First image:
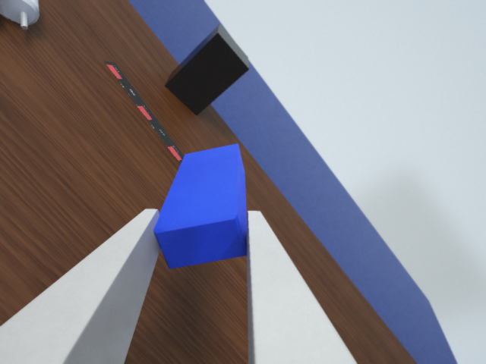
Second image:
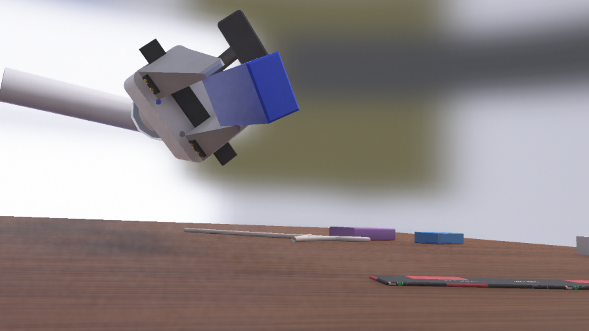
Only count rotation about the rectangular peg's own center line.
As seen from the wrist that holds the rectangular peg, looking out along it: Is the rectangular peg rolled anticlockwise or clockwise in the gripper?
anticlockwise
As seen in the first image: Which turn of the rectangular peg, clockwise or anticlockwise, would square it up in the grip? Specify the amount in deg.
clockwise, 13.3°
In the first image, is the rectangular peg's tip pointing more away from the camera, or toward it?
away
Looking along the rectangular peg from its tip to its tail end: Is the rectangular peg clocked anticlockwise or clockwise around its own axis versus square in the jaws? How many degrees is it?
clockwise, 13.3°
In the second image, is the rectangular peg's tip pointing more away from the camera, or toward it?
toward
